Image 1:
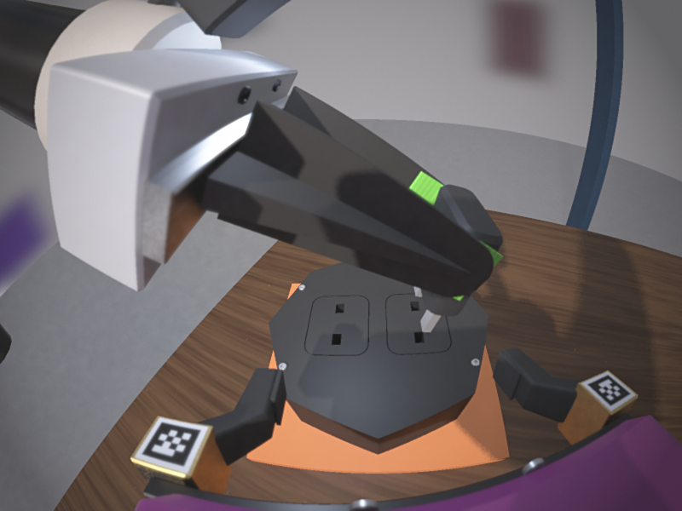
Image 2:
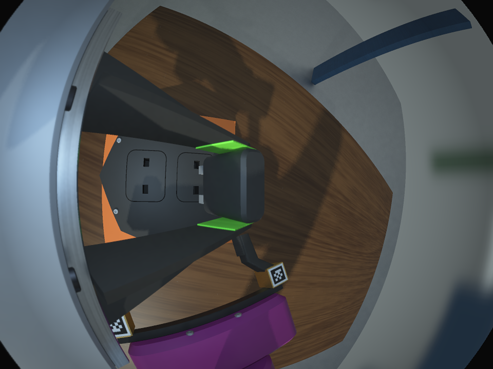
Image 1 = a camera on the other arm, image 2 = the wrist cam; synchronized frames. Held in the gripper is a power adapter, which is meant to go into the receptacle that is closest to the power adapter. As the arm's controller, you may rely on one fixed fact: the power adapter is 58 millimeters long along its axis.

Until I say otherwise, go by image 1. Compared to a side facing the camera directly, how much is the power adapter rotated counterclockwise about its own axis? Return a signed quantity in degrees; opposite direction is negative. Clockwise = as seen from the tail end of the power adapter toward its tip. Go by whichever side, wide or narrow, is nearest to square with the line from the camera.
31
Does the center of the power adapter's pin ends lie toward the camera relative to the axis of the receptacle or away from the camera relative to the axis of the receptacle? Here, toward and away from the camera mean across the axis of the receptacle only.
Toward
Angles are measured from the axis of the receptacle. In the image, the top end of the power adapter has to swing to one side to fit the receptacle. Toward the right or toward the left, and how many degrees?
Toward the left, 15°
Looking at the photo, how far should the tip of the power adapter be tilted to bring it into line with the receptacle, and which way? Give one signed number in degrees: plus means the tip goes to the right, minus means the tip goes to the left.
15°
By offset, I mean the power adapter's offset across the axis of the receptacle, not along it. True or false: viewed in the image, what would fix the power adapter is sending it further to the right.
False
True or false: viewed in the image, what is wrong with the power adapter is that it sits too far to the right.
True
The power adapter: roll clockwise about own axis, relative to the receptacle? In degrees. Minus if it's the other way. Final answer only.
-2
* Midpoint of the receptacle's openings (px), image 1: (417, 321)
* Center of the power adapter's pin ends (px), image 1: (421, 309)
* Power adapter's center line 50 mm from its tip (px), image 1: (463, 225)
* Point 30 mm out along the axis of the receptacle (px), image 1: (421, 282)
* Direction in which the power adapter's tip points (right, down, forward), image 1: [-0.15, 0.76, 0.63]
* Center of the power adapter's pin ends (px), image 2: (200, 184)
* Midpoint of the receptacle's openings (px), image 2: (196, 177)
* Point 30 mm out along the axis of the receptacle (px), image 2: (205, 175)
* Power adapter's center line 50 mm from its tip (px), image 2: (244, 185)
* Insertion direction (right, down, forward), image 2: [-0.45, 0.00, 0.89]
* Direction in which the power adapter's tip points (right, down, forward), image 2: [-0.67, -0.02, 0.74]
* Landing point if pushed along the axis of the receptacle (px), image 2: (196, 184)
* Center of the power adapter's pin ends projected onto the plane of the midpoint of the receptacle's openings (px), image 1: (418, 330)
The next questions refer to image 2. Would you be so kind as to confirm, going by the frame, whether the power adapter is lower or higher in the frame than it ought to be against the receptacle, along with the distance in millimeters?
Lower, 6.3 mm
